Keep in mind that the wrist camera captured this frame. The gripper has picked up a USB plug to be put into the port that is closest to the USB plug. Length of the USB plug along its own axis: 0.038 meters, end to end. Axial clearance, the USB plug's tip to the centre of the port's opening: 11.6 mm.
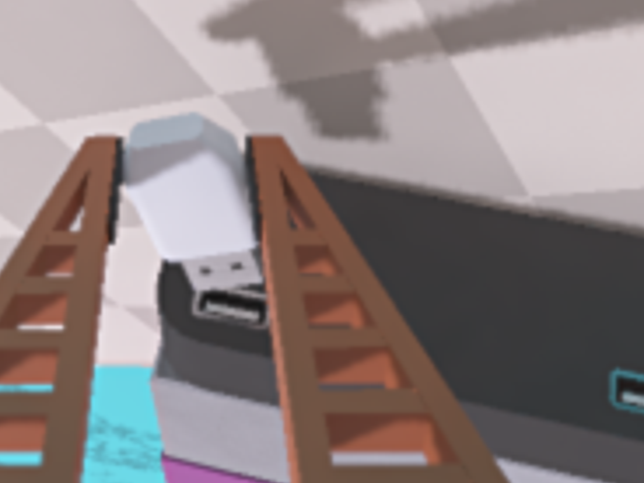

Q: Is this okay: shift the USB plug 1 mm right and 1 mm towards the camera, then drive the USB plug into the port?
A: No. Tilt the USB plug's back end 14 deg right and 11 deg towards the camera, pivoting on its tip. Roll it 14 deg clockwise, as seen from its back end. Then make that move, and slide it straight in.
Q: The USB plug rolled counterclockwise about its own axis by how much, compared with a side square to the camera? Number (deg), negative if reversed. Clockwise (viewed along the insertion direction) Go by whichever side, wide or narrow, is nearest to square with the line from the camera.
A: -19
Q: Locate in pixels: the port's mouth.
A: (232,305)
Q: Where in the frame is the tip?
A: (229,276)
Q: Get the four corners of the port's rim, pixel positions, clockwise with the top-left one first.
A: (202,286), (269,300), (263,325), (196,310)
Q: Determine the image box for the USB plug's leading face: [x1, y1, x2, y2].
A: [195, 261, 264, 292]
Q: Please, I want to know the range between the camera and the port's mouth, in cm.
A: 17.8 cm
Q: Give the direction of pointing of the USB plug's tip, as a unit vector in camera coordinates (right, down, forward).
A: [0.28, 0.65, 0.71]
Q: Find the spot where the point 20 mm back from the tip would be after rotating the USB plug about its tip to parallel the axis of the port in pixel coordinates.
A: (230,224)
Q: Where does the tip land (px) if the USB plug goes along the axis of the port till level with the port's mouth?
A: (229,302)
